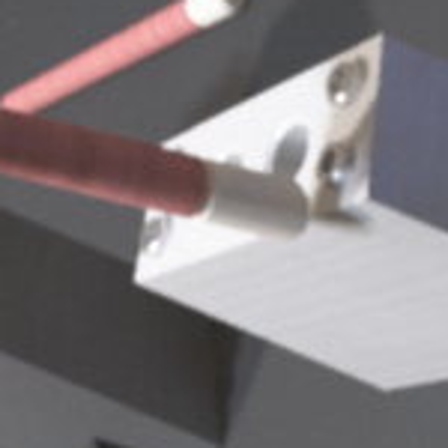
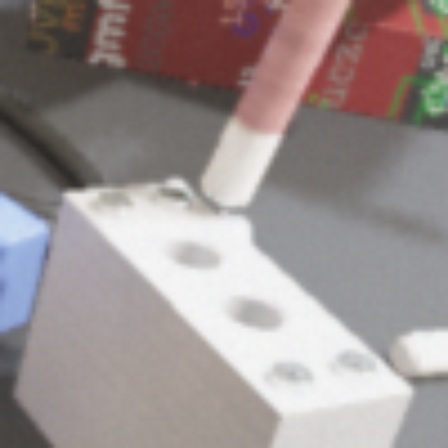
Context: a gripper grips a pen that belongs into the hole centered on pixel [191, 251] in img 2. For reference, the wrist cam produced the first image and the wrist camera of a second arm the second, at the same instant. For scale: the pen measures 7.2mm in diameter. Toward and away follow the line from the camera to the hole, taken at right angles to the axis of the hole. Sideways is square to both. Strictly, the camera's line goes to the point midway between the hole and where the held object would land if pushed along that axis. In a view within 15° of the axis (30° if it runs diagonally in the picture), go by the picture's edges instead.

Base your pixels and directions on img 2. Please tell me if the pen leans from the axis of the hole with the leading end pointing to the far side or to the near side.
near side

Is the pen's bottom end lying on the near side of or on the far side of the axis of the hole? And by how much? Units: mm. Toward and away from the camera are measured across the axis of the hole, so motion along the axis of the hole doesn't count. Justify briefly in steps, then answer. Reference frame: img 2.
Img 2: leading end at (222, 196), hole at (191, 251)
Img 1: leading end at (297, 213), hole at (286, 153)
Let g be the gap along the axis, d the offset away from img 2's camera, and s the offset to the right in img 2
s ≈ 1.9 mm
In img 2 it looks 9.1 mm out along the axis: 0.87 g + 0.49 d = 9.1
In img 1 it looks -3.3 mm out along the axis: 0.9 g - 0.42 d + 0.12 s = -3.3
Solving: g = 2.6 mm, d = 14.0 mm
So: far side, 14.0 mm

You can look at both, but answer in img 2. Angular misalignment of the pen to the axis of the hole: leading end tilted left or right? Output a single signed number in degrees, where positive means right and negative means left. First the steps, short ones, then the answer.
Leading end at (222, 196)
30 mm back along its center line: (310, 17)
If it were straight, that would be at (279, 12)
The difference has a component of 31.5 px right
At about 7.47 px/mm, that's 31.5 / 7.47 = 4.2 mm
Its back end leans asin(4.2 / 30) = 8° that way, so its leading end points left
So: -8
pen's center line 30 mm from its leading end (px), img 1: (49, 151)
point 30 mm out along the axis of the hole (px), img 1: (63, 57)
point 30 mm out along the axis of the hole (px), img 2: (248, 63)
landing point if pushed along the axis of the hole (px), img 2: (217, 211)
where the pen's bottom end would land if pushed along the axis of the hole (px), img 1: (318, 222)
